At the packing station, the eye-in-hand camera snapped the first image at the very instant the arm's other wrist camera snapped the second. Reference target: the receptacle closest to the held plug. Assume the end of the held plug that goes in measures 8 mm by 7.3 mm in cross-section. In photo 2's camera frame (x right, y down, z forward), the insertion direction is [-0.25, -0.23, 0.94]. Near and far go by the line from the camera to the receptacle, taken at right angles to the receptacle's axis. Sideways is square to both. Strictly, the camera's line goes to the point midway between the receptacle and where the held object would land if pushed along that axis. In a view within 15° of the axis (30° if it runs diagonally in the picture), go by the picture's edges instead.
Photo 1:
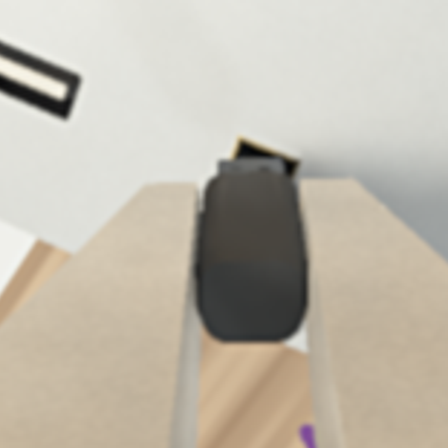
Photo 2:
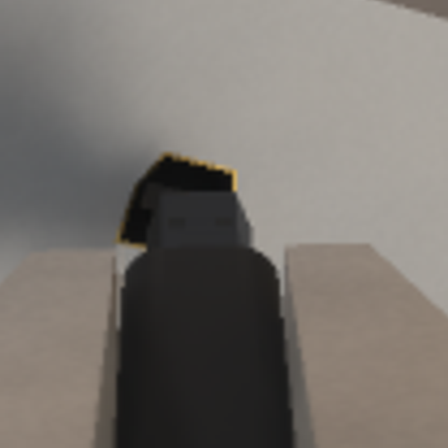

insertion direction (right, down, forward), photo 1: [0.19, -0.05, 0.98]
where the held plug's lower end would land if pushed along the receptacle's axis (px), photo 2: (183, 206)

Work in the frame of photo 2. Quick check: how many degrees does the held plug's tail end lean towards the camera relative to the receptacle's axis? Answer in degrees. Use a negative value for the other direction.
6

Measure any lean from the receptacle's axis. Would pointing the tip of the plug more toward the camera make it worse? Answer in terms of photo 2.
No
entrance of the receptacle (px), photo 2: (183, 207)
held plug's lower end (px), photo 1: (250, 186)
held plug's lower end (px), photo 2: (199, 235)

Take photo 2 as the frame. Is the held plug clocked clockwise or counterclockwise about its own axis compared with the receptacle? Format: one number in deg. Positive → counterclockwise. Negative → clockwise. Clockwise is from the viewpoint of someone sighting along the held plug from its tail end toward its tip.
21

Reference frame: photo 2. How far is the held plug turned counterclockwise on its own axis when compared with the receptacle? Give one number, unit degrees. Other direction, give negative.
21
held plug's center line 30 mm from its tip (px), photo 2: (203, 432)
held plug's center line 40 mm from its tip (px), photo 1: (251, 281)
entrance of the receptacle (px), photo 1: (259, 175)
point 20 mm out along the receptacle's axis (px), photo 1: (224, 214)
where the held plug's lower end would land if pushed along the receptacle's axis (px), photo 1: (258, 176)
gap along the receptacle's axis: 5.4 mm

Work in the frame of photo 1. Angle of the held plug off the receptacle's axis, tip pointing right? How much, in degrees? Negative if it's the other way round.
-12
